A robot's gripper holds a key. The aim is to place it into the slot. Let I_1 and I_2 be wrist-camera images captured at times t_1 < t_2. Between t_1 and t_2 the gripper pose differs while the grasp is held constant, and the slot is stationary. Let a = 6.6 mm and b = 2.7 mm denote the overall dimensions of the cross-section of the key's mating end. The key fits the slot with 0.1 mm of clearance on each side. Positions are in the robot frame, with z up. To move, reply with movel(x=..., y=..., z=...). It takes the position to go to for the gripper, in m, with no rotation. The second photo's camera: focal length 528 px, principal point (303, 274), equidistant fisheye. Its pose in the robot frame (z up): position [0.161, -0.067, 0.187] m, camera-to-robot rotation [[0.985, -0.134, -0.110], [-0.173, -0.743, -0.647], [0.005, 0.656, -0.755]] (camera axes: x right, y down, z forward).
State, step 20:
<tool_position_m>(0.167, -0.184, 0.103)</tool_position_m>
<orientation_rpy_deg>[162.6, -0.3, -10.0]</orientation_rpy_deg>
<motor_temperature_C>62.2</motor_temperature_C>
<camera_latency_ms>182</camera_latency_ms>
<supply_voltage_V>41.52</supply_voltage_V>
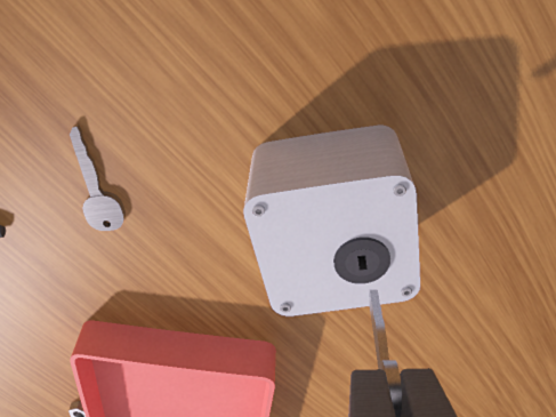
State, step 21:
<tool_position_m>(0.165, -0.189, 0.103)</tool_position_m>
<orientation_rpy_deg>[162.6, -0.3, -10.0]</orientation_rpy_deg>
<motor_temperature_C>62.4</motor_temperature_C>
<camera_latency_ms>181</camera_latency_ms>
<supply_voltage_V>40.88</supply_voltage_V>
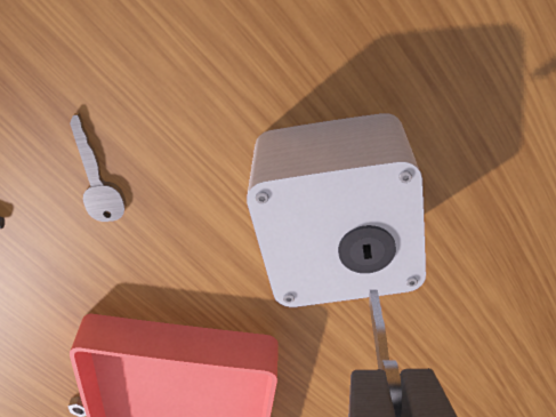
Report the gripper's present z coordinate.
0.103 m

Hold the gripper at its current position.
movel(x=0.165, y=-0.189, z=0.103)

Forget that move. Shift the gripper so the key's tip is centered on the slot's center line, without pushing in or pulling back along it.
movel(x=0.165, y=-0.186, z=0.103)
